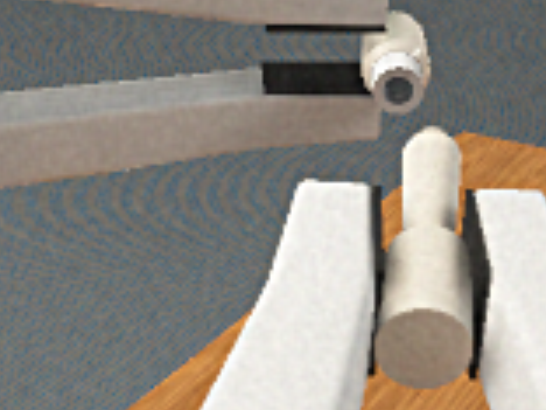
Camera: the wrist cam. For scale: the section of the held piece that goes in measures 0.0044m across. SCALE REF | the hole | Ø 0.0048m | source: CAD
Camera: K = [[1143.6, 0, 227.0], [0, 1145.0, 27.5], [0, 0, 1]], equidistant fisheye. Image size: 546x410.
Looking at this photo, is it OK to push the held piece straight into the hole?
No. Tilt the held piece's tail end 4° to the right, pivoting on its tip. Shift the held piece 4.0 mm to the left and 1.7 mm further from the camera. Then slide it straight in.
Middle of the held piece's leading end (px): [432, 140]
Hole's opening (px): [398, 90]
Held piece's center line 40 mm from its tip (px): [425, 297]
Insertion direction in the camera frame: [0.10, -0.33, 0.94]
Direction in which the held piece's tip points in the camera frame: [0.18, -0.32, 0.93]
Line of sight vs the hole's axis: 22°
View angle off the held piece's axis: 24°
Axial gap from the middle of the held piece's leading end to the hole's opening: 23.1 mm
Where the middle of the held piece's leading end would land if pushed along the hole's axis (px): [422, 77]
